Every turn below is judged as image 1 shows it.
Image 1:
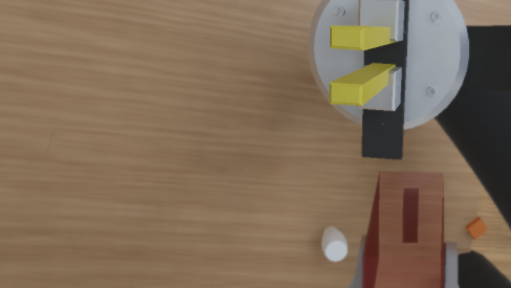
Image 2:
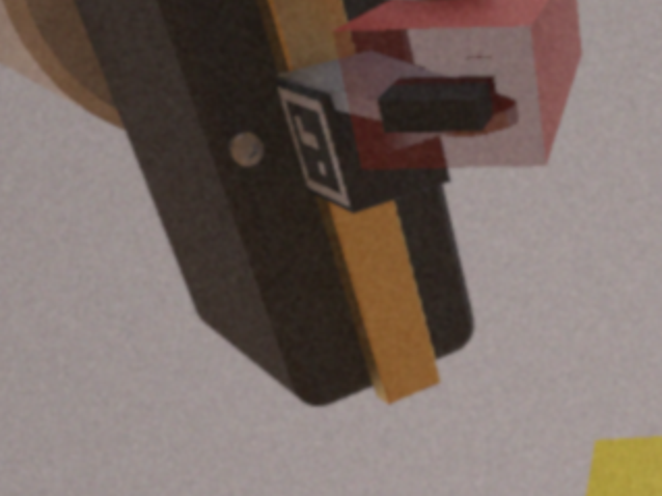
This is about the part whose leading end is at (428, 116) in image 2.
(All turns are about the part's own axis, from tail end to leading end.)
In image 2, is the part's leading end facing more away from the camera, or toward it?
Toward
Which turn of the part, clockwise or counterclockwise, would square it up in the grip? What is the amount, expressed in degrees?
3° clockwise
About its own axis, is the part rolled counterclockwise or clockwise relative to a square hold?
Counterclockwise
